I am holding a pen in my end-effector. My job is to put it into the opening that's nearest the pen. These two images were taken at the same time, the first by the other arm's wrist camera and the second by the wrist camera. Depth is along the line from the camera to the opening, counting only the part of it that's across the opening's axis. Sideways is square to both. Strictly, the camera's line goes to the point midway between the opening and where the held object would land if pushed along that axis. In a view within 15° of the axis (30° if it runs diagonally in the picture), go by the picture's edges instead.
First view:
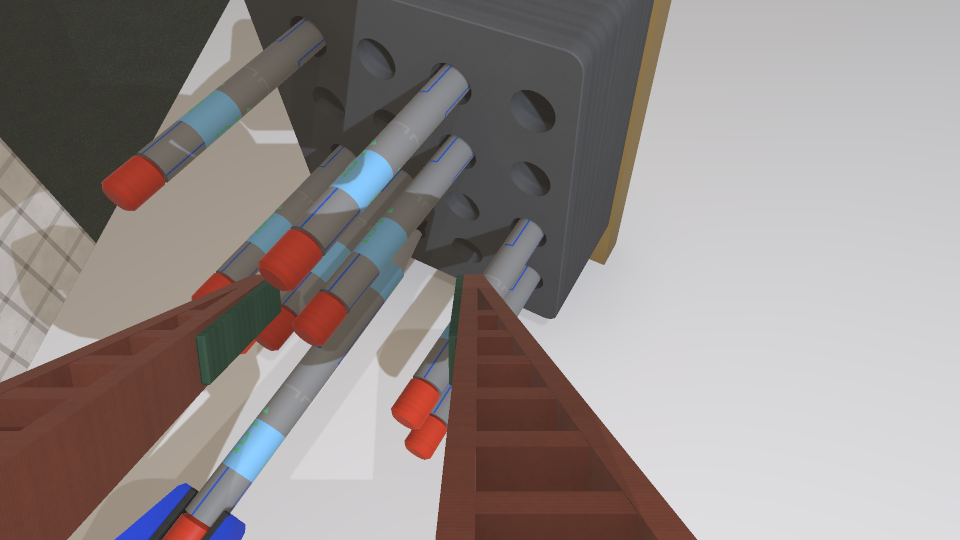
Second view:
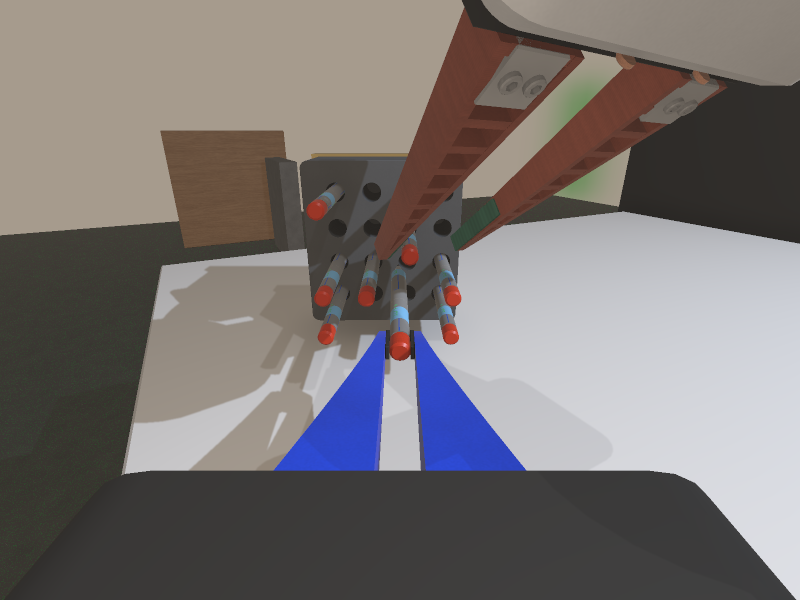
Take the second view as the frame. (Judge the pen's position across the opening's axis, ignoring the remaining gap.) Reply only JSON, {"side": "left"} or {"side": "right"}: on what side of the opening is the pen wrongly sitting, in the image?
{"side": "left"}
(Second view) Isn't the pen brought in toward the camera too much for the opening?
Yes
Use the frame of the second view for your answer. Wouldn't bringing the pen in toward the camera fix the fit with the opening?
No
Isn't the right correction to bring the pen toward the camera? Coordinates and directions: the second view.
No
